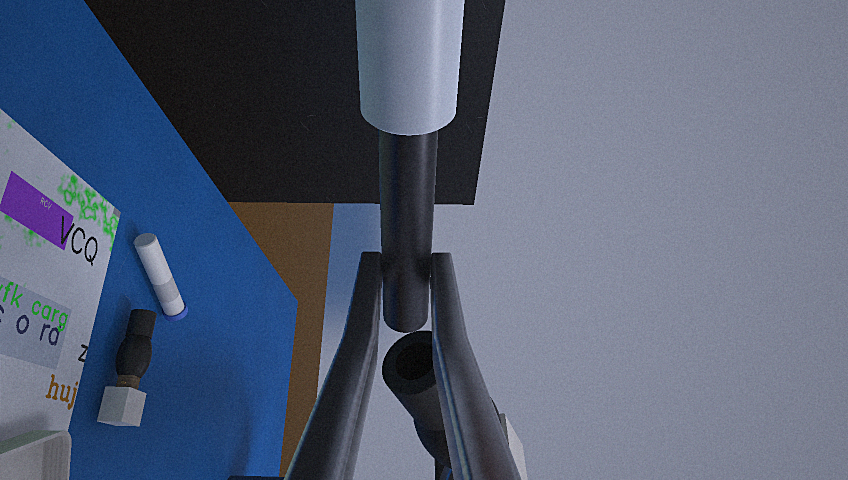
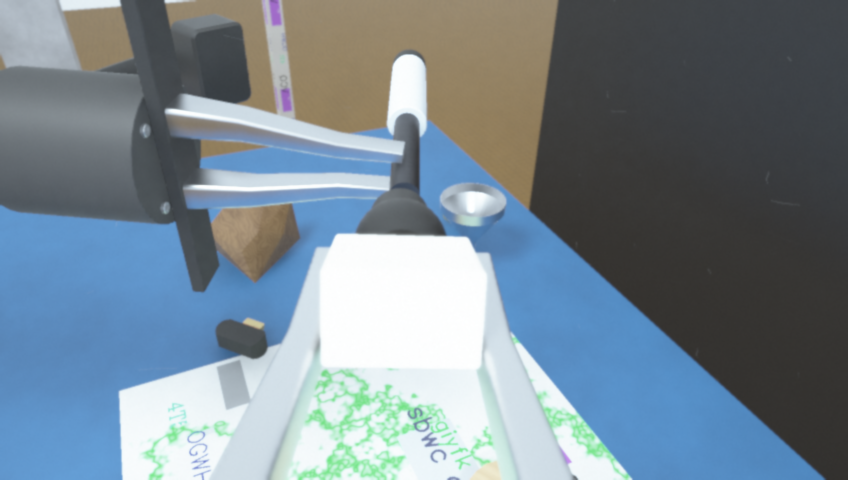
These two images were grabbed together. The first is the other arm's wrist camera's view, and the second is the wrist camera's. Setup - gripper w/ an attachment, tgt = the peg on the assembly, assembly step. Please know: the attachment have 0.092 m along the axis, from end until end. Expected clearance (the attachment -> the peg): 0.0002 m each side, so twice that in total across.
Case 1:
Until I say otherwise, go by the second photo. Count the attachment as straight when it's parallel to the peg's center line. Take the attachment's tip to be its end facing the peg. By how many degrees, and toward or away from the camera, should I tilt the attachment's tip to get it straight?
23 degrees, toward the camera.
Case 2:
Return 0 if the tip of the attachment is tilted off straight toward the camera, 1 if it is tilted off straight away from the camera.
1
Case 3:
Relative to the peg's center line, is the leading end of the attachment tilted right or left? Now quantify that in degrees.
1° left
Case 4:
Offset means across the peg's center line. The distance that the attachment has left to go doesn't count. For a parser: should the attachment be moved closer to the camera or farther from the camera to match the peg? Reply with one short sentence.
It should be moved farther from the camera.
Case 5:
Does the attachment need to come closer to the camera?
No.
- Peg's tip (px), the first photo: (405, 314)
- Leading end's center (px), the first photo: (415, 360)
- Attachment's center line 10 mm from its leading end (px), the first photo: (427, 378)
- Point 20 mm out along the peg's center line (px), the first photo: (405, 359)
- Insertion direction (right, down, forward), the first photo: [0.03, -0.73, -0.68]
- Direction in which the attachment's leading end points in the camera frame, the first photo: [-0.36, -0.67, -0.66]
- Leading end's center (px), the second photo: (399, 217)
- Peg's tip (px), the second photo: (404, 195)
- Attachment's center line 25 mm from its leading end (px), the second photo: (400, 235)
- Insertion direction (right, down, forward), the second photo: [-0.01, -0.59, 0.80]
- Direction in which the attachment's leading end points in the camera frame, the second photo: [-0.05, -0.24, 0.97]
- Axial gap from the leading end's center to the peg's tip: 18.6 mm
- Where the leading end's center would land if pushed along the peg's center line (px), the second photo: (401, 189)
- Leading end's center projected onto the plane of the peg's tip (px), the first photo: (416, 318)
